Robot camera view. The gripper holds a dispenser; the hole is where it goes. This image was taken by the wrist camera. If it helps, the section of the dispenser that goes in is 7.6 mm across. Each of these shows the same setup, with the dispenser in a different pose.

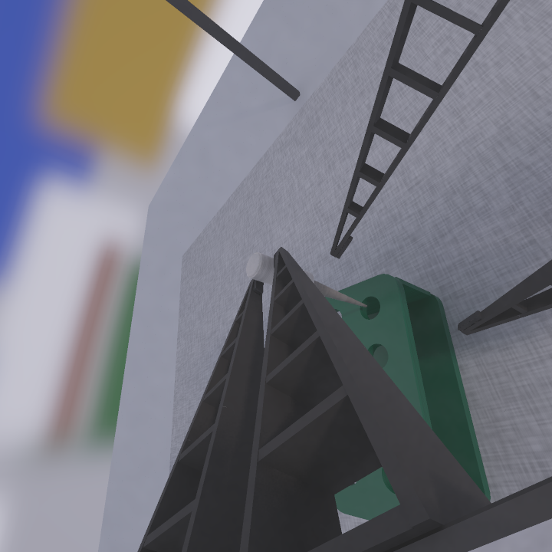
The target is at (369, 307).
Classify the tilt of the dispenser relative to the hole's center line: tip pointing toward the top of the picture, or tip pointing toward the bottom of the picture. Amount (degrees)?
1 degree down
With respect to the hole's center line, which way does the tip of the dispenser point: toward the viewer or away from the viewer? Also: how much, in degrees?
2 degrees toward
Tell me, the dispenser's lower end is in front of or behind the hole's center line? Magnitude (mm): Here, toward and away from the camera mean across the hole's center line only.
3.1 mm behind
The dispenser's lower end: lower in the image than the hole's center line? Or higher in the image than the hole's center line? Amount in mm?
0.3 mm higher

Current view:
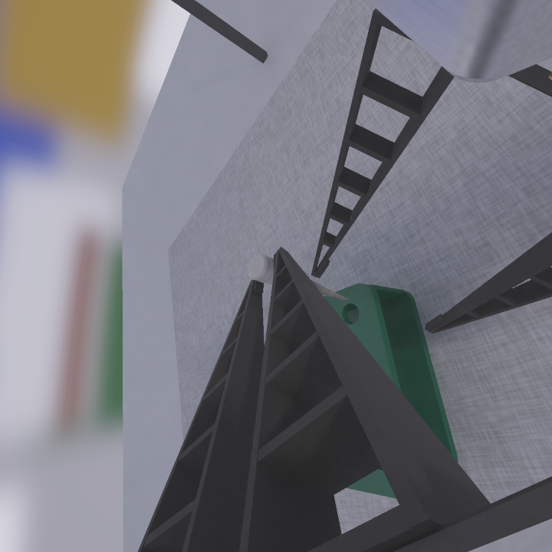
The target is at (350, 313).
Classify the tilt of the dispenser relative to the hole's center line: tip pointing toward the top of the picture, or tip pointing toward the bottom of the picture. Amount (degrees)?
7 degrees down
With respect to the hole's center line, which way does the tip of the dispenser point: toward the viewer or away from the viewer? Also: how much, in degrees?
7 degrees away
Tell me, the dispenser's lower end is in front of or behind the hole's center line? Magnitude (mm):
5.0 mm in front
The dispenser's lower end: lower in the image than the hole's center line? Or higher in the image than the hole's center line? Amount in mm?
9.3 mm higher

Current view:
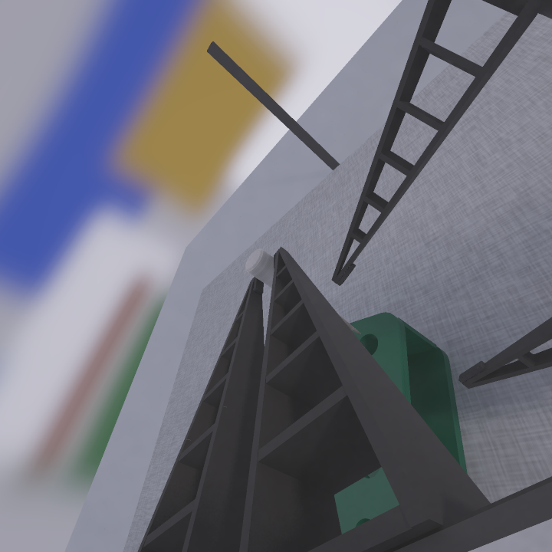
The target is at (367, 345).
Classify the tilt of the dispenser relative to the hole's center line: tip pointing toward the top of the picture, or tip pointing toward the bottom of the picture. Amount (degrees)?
2 degrees down
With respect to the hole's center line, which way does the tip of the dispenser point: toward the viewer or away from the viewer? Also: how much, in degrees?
1 degree away
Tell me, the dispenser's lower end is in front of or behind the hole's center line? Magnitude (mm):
7.7 mm behind
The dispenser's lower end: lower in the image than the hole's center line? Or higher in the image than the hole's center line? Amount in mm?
3.6 mm higher

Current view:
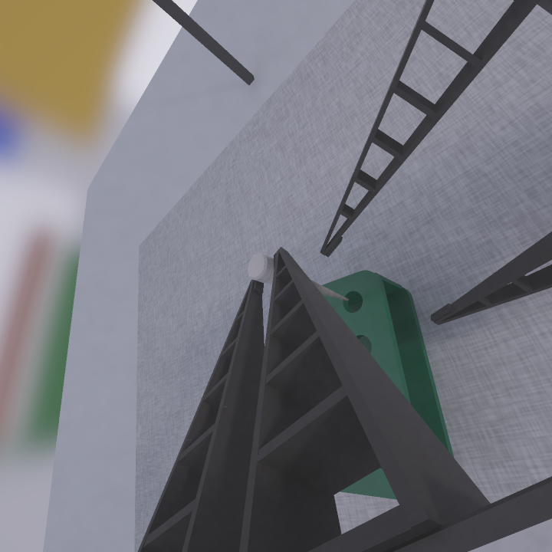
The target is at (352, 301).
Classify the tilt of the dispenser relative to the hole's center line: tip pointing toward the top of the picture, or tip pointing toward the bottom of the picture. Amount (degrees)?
1 degree down
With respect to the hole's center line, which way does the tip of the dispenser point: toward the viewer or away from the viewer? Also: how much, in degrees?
1 degree away
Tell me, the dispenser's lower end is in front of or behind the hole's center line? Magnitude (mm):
3.1 mm behind
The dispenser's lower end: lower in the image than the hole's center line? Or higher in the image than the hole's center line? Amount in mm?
0.2 mm higher

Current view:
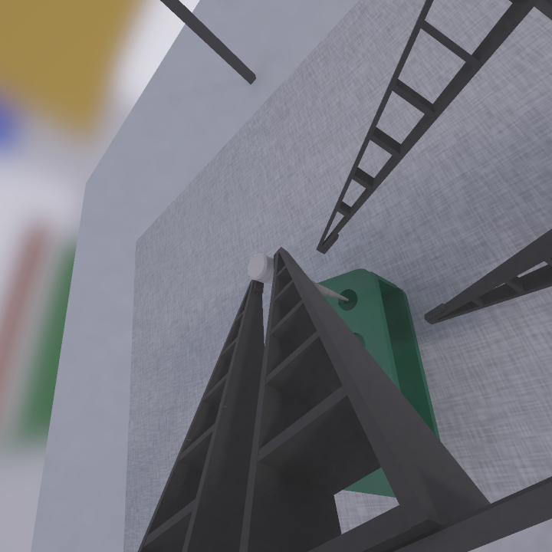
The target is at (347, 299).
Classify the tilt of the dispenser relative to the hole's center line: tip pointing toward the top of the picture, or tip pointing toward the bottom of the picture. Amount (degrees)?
0 degrees
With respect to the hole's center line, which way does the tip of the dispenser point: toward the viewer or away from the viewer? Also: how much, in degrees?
0 degrees
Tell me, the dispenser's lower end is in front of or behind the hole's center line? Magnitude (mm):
0.0 mm
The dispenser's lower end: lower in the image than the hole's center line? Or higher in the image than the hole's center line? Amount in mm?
0.0 mm
